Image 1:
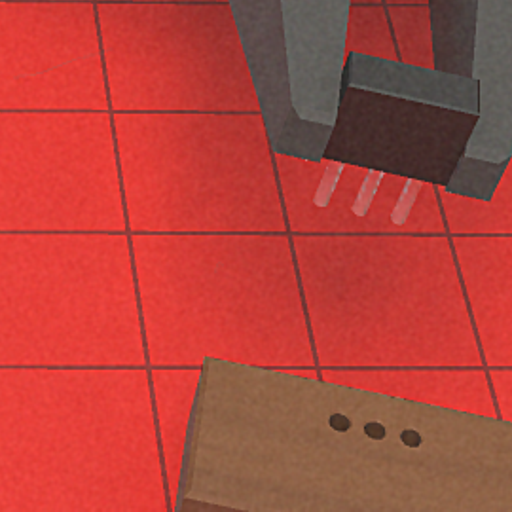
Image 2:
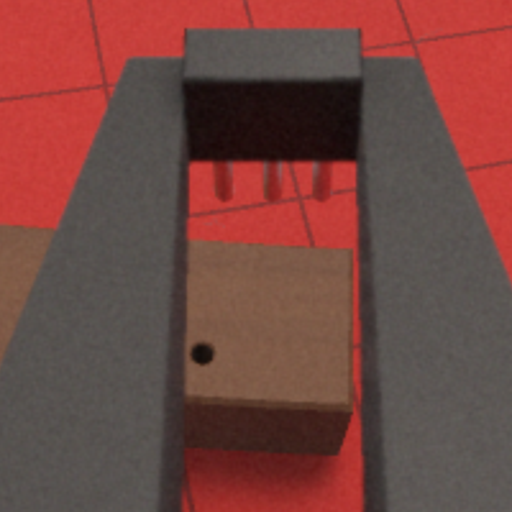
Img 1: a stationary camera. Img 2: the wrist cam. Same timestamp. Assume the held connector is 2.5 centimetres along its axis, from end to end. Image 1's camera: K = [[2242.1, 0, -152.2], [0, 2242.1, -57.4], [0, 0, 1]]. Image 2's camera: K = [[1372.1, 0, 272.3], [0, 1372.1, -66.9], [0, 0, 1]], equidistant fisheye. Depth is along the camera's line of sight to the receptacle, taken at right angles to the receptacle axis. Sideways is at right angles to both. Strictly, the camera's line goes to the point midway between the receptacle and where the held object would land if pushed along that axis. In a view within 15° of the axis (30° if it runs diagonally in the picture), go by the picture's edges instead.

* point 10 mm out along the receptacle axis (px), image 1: [390, 388]
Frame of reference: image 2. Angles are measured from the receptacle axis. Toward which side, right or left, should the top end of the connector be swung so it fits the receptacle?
right
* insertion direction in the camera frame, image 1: [-0.04, 0.72, 0.69]
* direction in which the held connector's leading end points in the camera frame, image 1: [-0.11, 0.71, 0.69]
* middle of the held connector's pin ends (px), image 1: [359, 209]
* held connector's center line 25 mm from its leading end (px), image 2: [272, 53]
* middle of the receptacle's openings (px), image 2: [164, 350]
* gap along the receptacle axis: 44 mm
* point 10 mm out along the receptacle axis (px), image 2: [164, 318]
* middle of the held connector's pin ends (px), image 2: [272, 193]
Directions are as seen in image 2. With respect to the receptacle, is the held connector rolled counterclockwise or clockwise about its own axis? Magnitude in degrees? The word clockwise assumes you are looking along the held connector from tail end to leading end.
counterclockwise, 2°
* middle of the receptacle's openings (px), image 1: [375, 429]
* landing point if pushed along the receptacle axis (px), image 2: [248, 362]
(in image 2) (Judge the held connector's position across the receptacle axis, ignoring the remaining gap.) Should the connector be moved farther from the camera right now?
Yes
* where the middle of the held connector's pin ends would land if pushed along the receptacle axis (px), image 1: [297, 406]
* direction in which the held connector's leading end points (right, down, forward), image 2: [0.00, 0.66, 0.75]
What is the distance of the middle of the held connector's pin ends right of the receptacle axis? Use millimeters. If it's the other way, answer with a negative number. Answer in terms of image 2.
+11
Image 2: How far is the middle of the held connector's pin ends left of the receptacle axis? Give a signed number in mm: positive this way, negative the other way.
-11
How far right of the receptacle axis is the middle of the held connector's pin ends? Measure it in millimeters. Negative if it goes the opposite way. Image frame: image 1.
-11
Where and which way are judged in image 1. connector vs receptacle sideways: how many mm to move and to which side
11 mm, right
